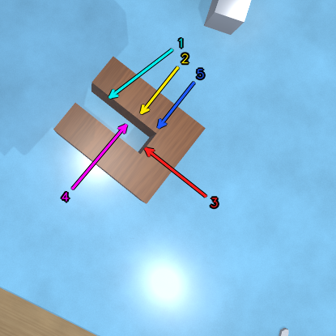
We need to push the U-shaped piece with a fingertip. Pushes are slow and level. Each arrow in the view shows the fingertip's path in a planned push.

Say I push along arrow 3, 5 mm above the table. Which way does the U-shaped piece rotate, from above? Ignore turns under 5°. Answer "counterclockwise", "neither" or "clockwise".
neither
